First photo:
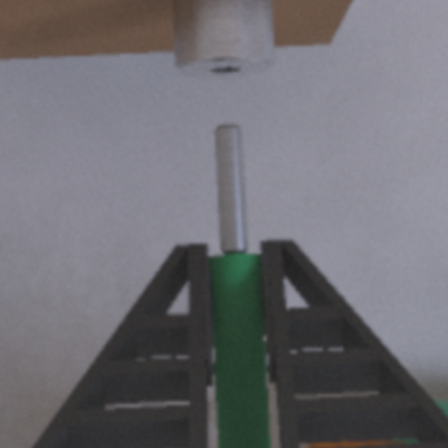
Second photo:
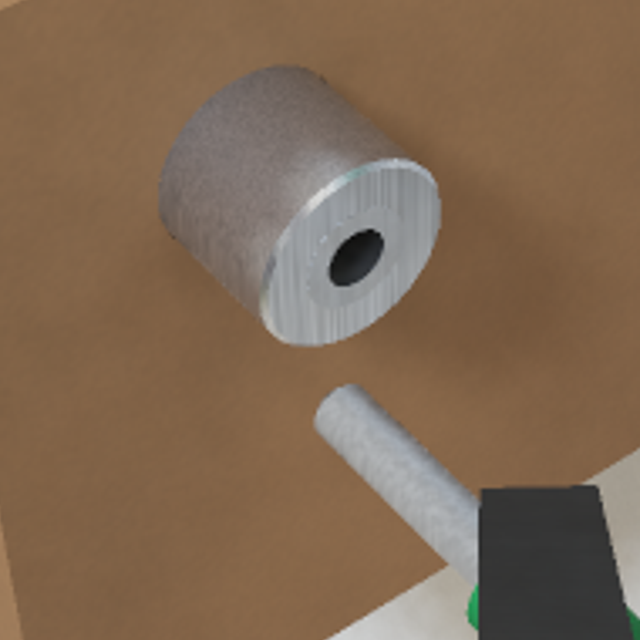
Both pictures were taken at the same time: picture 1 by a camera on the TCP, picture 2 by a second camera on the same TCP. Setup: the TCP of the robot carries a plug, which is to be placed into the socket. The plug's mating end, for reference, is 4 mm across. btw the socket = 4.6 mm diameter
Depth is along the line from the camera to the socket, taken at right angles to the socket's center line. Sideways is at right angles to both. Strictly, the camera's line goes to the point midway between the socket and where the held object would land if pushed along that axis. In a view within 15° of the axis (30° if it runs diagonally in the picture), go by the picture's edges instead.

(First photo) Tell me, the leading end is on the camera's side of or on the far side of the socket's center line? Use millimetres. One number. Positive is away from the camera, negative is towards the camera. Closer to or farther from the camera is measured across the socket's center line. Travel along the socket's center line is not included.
-8.7
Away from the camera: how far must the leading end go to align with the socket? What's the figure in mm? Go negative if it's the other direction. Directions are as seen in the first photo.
8.7
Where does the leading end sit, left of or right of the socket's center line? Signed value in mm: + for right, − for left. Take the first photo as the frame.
0.0
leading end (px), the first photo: [228, 125]
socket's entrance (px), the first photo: [225, 69]
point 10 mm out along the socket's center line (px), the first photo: [228, 136]
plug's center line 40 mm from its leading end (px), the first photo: [243, 417]
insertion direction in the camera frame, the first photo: [-0.05, -0.99, 0.13]
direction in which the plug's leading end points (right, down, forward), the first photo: [-0.05, -0.99, 0.13]
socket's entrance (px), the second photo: [355, 257]
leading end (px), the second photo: [334, 404]
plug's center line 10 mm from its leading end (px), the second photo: [432, 500]
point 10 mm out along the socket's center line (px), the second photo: [448, 344]
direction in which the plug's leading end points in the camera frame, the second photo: [-0.63, -0.56, 0.54]
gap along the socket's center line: 9.6 mm
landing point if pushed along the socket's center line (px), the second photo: [247, 317]
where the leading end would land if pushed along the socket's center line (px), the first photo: [224, 58]
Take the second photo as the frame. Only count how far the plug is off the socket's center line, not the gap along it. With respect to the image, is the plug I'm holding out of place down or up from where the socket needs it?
down
